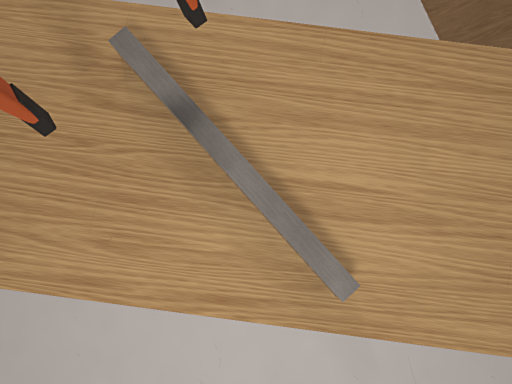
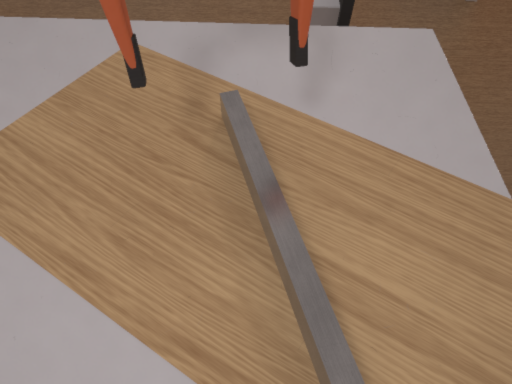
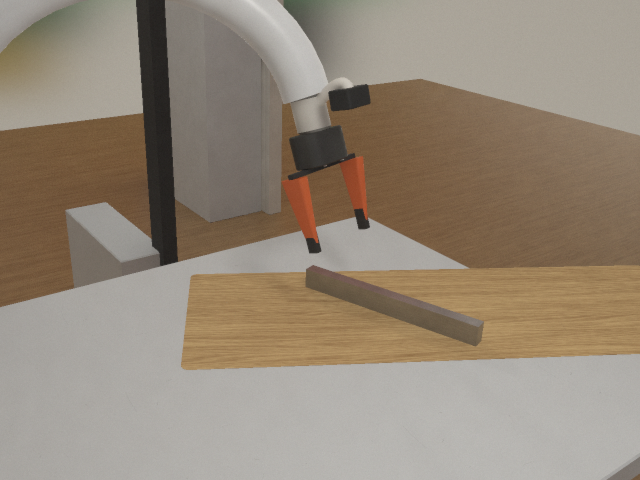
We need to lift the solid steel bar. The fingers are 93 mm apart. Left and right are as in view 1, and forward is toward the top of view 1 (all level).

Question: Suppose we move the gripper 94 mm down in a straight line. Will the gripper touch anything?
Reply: Yes.
